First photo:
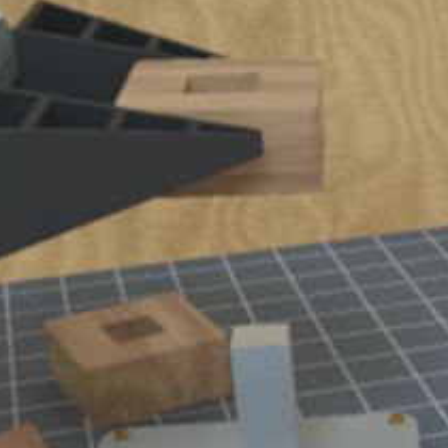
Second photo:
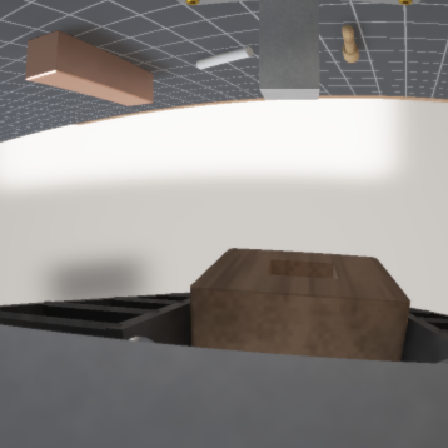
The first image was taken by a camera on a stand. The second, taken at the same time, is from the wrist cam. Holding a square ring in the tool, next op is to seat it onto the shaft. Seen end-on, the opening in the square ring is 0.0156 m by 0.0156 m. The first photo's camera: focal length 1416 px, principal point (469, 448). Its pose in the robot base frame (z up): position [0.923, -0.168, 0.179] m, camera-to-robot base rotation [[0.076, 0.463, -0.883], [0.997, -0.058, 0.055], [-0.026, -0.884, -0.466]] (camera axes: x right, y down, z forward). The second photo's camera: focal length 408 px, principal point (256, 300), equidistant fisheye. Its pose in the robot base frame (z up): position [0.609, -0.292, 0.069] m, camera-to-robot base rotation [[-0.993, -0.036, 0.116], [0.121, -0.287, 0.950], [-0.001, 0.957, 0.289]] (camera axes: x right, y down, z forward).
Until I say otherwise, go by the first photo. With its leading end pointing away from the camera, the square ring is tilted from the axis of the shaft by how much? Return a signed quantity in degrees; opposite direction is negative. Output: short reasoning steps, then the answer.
If it were straight, the square ring would be seen about 74° from end-on
It's seen about 72° from end-on
Its rear end leans 74 - 72 = 2° toward the camera, so its leading end points away from the camera
So: 2
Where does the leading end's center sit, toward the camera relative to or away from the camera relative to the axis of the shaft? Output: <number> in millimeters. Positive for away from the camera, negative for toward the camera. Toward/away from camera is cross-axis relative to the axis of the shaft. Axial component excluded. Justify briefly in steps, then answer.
The first photo: leading end at (230, 165), shaft at (259, 335)
The second photo: leading end at (302, 268), shaft at (290, 94)
Let g be the gap along the axis, d the offset away from the first photo's camera, and s the offset to the right in the first photo
s ≈ -2.6 mm
In the first photo it looks 38.4 mm out along the axis: 0.92 g + 0.39 d = 38.4
In the second photo it looks 3.0 mm across the axis (right is positive): 0.99 d + 0.14 s = 3.0
Solving: g = 40.3 mm, d = 3.4 mm
So: 3.4
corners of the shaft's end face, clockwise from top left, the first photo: (233, 326), (288, 323), (286, 345), (229, 348)
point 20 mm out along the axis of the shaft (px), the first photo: (251, 255)
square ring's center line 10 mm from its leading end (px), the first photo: (225, 121)
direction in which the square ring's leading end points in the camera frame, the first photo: [0.01, 0.87, 0.49]
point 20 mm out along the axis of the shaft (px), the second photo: (290, 179)
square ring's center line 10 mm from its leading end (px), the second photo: (299, 309)
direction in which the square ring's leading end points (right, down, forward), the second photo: [0.03, -0.95, -0.30]
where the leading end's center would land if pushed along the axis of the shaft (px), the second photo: (304, 92)
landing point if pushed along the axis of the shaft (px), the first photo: (247, 331)
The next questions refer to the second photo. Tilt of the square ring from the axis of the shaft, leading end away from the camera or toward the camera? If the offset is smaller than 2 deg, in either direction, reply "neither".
neither
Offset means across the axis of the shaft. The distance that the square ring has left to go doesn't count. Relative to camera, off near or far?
Near
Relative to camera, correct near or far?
Far
